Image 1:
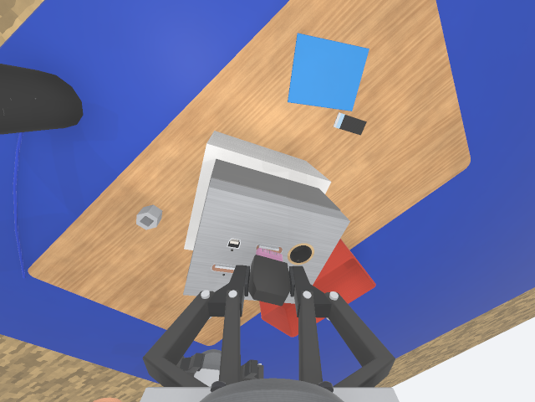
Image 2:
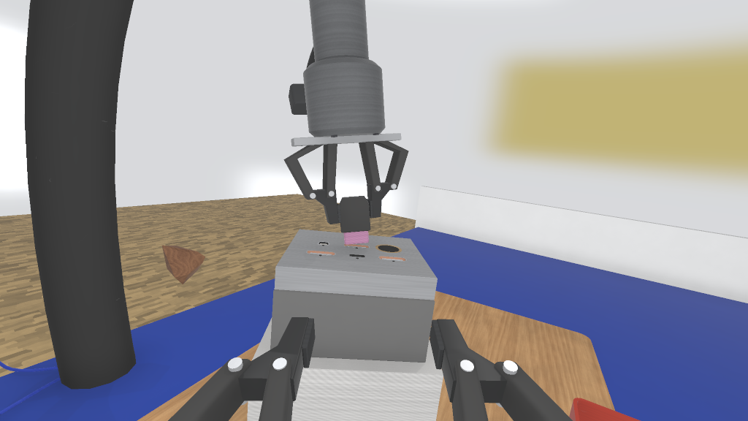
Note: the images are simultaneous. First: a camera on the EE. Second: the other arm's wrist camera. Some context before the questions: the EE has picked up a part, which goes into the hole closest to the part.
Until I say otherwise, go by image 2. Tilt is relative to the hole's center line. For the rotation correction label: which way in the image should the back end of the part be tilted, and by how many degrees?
Right, 10°
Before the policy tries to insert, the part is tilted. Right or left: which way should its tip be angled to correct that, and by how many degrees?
Left, 10 degrees
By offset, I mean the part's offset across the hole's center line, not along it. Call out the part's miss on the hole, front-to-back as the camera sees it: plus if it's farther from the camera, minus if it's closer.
-1.9 mm
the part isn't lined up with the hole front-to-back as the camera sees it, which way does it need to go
back, away from the camera
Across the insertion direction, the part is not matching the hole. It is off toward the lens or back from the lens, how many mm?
Toward the lens, 1.9 mm.
